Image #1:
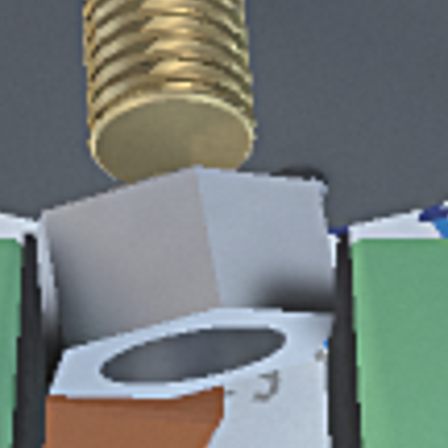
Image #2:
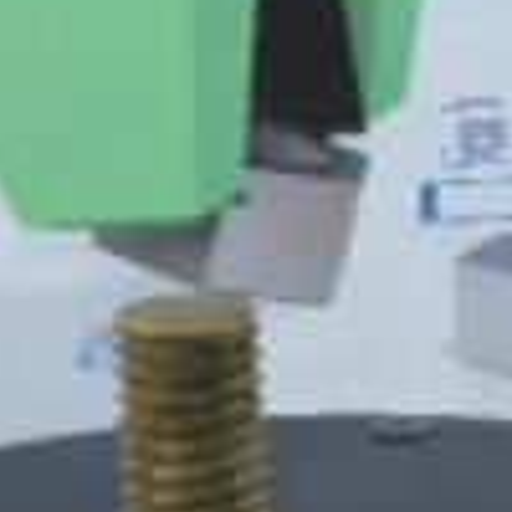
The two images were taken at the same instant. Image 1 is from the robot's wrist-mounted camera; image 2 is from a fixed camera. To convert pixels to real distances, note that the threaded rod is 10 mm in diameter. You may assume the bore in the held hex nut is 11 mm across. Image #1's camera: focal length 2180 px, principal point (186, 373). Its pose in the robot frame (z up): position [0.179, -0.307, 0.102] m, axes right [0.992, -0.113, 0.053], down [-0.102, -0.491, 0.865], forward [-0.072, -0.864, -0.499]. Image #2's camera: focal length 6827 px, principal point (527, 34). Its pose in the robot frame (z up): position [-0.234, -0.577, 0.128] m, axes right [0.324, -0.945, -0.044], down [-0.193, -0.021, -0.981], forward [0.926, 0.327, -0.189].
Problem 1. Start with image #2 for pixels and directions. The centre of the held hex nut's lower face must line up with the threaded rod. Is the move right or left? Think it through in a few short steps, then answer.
Leading end at (216, 262), threaded rod at (185, 308)
Gap along the axis ≈ 3.3 mm
Pushed straight on, it lands at (219, 312)
Its miss has a component of 33.6 px right
Scale that way ≈ 15.28 px/mm
Offset = 33.6 / 15.28 = 2.2 mm
Answer: Left
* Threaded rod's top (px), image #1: (172, 146)
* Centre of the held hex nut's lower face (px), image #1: (167, 219)
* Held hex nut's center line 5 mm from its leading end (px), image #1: (182, 299)
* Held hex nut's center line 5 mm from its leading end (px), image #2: (234, 190)
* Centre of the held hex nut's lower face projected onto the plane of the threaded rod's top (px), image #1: (165, 173)

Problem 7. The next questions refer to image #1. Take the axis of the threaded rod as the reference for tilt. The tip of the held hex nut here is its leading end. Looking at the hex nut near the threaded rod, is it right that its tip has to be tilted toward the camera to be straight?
No

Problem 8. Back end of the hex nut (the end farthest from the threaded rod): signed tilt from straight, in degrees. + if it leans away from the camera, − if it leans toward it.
15°
